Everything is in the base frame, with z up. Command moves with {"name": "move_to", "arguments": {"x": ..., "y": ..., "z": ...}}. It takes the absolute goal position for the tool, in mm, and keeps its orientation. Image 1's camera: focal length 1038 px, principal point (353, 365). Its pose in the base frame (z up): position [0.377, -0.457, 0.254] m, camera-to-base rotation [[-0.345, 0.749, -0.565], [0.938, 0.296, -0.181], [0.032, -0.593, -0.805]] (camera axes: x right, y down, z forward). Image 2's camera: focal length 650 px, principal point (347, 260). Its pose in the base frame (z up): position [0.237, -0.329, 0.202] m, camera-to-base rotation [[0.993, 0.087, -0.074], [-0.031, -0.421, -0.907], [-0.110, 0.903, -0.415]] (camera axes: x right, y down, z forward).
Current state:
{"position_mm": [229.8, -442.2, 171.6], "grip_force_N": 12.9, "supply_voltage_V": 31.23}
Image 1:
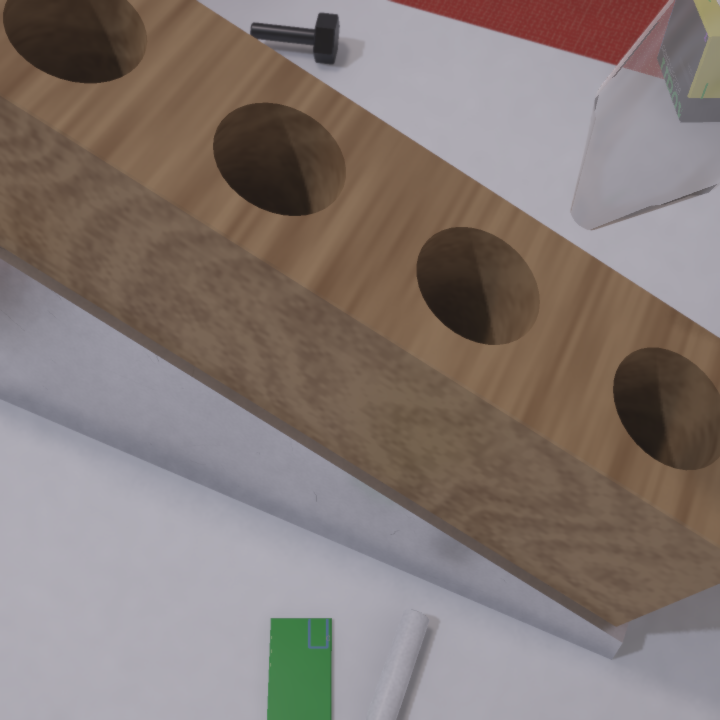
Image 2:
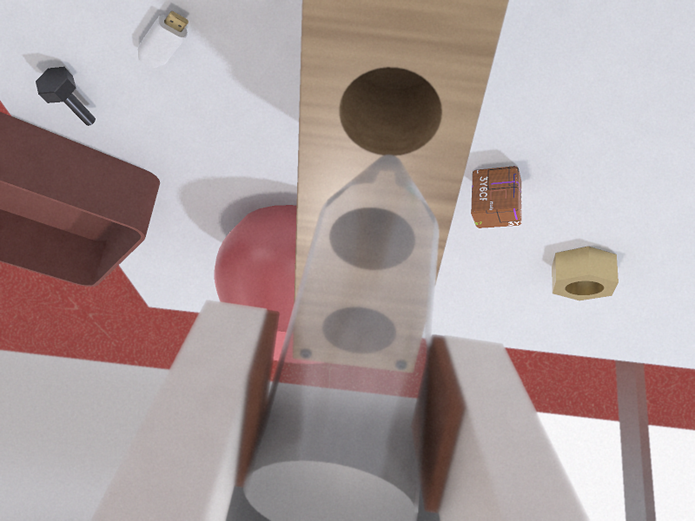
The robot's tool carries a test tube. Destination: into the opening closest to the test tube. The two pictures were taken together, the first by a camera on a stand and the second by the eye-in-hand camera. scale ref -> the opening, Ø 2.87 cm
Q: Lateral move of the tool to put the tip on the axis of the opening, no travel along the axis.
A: {"name": "move_to", "arguments": {"x": 229.0, "y": -448.3, "z": 173.8}}

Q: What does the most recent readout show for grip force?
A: 12.9 N

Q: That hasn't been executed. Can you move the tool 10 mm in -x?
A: {"name": "move_to", "arguments": {"x": 219.8, "y": -442.2, "z": 171.6}}
